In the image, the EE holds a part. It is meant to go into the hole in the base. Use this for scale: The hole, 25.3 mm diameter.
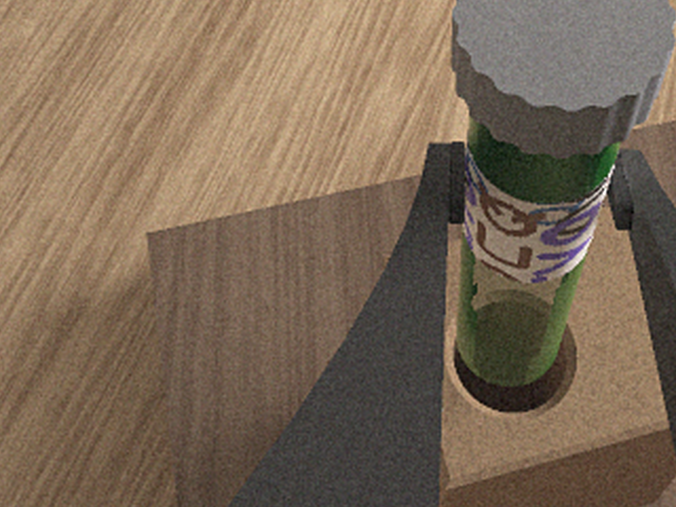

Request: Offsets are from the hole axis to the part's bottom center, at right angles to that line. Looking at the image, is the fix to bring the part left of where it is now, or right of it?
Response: The fix is to bring it right.
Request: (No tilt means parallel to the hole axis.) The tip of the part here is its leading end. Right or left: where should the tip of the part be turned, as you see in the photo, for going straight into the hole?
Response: left
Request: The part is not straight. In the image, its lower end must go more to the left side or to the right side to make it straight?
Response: left
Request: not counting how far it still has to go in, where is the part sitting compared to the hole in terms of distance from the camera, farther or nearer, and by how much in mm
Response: nearer, 1.7 mm
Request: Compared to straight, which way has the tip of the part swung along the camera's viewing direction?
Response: Away from the camera
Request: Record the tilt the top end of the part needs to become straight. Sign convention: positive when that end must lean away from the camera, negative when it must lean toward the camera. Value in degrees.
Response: 4°
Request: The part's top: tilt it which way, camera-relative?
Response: Away from the camera.
